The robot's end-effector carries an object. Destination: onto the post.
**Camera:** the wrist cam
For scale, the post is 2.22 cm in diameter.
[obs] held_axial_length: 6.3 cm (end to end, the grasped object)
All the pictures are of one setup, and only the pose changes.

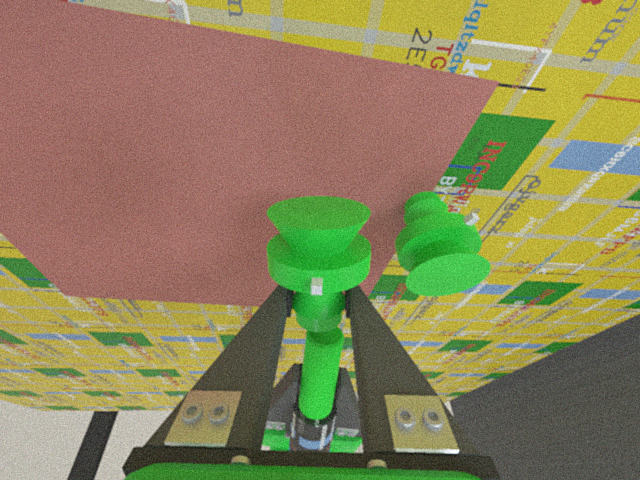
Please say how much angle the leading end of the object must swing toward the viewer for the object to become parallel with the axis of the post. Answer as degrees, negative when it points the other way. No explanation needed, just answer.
1

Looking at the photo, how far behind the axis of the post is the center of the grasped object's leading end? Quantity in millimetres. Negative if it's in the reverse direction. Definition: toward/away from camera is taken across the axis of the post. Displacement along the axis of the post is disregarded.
0

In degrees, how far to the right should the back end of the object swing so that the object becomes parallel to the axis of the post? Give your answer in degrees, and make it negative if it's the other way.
6

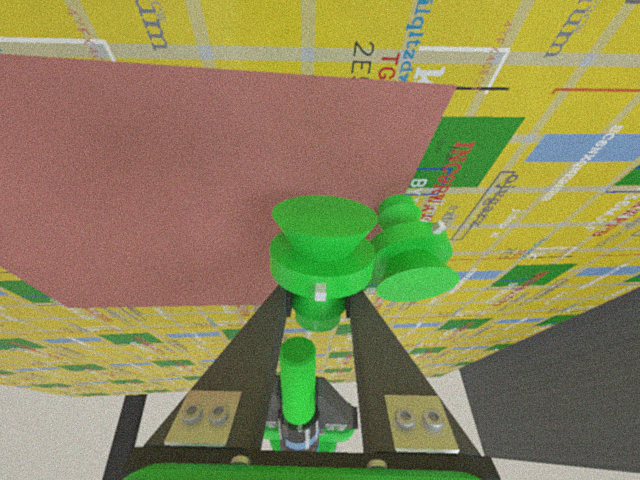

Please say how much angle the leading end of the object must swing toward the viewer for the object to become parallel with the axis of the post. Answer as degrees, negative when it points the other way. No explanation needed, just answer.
-2

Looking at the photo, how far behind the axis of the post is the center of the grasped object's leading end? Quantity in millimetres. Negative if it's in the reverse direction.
4

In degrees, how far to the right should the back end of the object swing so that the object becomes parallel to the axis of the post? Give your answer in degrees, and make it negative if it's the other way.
-2

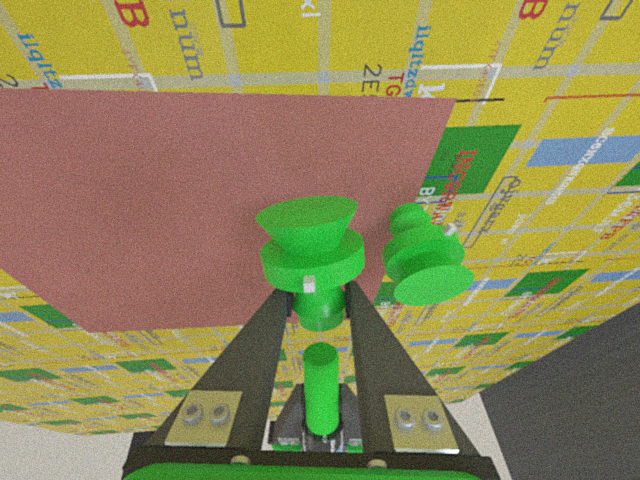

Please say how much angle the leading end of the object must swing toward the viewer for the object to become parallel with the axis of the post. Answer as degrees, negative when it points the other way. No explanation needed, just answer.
-1

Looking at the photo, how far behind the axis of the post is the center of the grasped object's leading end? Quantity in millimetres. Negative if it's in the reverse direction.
-1

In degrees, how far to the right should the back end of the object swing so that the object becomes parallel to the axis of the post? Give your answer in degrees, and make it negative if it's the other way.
5

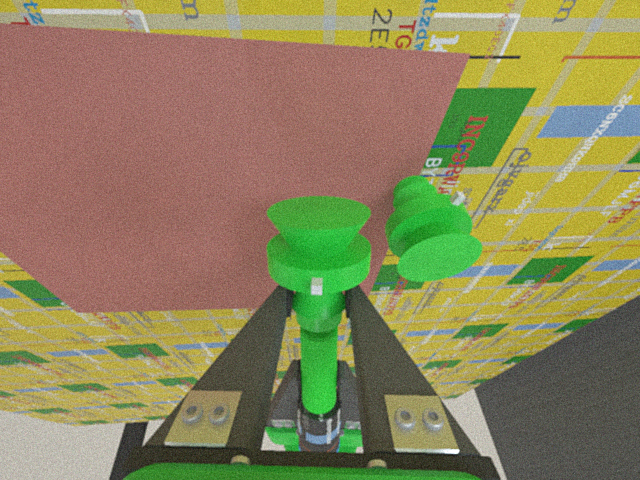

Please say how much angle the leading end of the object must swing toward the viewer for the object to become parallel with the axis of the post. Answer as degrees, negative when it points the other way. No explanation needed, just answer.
0

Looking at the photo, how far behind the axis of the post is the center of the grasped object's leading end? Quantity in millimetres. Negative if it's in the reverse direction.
0

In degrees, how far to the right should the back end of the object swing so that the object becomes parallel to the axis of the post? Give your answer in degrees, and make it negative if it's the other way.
0

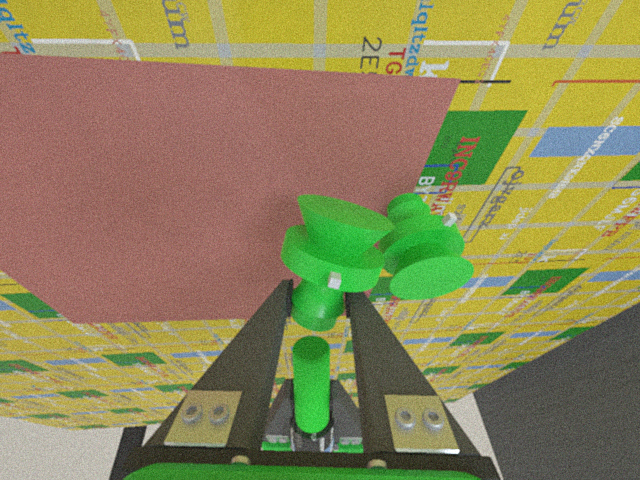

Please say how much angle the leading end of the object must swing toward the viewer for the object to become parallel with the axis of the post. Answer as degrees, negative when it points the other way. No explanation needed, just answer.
-4

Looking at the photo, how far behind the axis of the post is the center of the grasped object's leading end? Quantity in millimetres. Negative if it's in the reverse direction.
3

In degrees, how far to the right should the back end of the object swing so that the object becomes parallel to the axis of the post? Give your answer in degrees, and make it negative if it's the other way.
-15

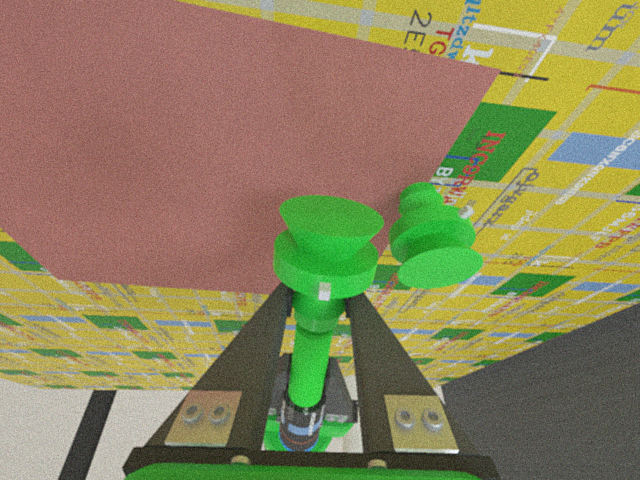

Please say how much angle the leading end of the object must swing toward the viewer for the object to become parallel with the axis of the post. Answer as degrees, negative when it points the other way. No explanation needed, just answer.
0

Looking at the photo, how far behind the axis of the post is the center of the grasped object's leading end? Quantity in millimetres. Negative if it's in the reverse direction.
0

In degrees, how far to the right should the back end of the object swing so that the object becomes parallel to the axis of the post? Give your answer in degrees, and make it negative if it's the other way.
0

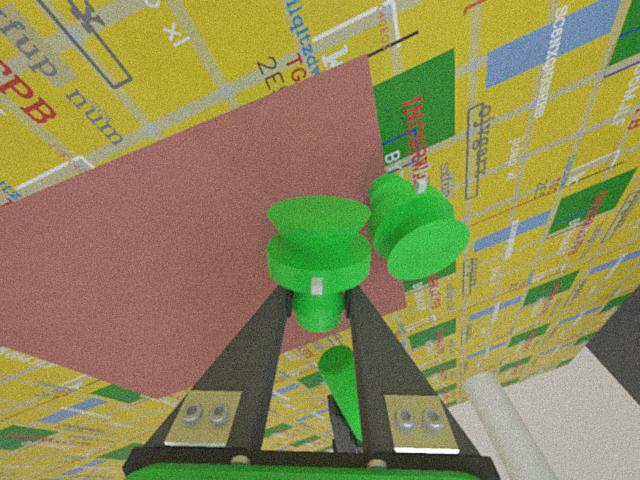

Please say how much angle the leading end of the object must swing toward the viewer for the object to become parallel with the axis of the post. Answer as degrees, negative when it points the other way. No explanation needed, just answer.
10

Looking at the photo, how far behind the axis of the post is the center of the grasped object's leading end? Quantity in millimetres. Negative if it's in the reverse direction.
6

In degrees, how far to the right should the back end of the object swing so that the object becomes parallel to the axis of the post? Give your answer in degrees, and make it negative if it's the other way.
-21

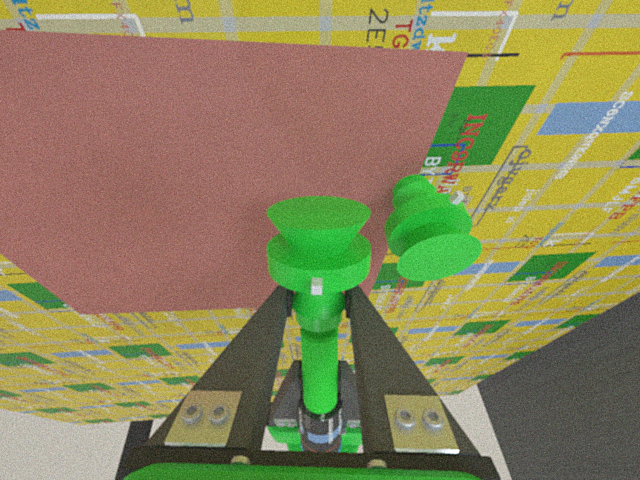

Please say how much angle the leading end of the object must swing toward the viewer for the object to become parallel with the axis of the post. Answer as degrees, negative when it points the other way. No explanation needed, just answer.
-1

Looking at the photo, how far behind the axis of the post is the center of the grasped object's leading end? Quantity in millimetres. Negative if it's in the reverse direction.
0

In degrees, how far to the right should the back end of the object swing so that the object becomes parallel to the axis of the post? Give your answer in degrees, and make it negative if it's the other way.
-1
